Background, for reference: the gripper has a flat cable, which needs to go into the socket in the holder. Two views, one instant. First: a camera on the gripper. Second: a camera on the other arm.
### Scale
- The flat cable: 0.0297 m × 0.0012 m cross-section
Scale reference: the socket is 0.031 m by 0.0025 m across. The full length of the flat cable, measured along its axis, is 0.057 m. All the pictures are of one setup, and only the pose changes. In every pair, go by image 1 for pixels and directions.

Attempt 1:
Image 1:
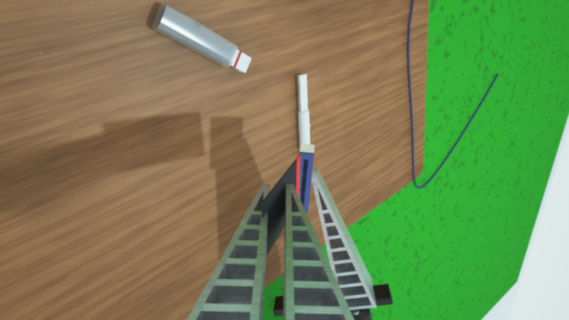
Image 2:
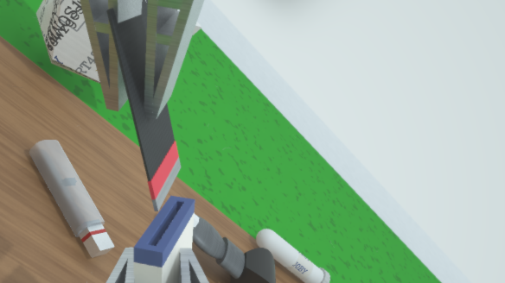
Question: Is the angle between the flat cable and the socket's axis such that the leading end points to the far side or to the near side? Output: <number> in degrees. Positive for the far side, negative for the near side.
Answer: -7

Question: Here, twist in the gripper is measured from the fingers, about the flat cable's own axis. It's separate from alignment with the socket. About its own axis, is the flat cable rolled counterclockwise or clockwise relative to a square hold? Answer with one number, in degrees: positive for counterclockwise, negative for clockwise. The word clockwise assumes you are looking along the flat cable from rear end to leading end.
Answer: 1

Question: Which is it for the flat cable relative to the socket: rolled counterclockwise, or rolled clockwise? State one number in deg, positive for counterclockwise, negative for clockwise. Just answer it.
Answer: 2
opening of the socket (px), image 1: [303, 184]
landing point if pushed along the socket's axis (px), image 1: [301, 172]
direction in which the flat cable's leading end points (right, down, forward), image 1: [0.31, -0.37, 0.88]

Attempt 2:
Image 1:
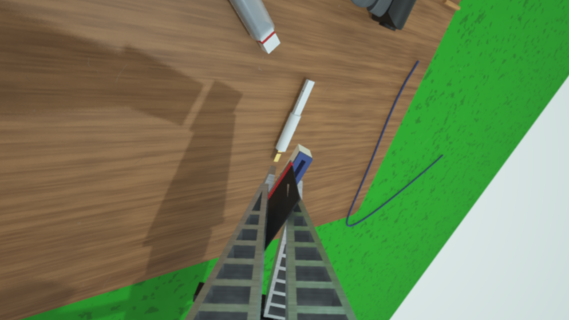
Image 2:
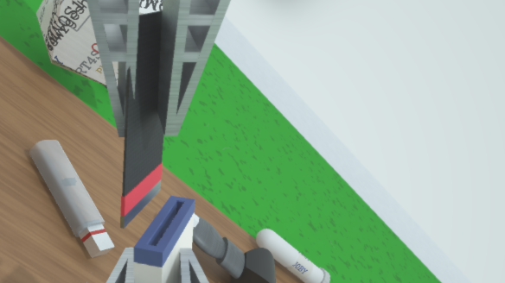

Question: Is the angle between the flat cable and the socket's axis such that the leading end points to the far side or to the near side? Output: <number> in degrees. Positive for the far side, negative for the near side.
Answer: -1

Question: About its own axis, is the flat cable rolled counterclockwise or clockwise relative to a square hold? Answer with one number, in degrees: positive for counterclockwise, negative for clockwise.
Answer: -31

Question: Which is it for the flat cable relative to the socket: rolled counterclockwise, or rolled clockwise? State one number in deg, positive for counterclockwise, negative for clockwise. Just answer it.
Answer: -3
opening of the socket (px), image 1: [290, 182]
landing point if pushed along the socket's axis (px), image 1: [277, 179]
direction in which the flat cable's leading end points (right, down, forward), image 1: [-0.06, -0.28, 0.96]

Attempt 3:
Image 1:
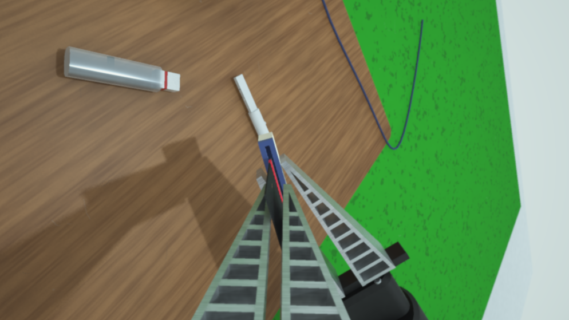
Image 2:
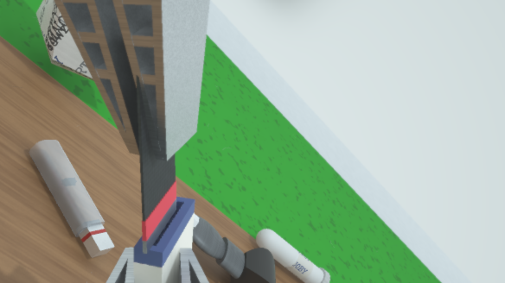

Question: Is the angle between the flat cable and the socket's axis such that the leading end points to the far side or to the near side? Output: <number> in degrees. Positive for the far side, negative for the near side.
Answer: -1

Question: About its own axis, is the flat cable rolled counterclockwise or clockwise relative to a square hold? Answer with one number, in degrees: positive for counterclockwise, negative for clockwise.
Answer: 18

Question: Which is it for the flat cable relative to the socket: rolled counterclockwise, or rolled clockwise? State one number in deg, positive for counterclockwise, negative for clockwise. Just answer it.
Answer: 0
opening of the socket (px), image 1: [274, 171]
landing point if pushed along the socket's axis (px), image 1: [277, 181]
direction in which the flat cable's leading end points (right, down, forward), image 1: [-0.02, -0.27, 0.96]
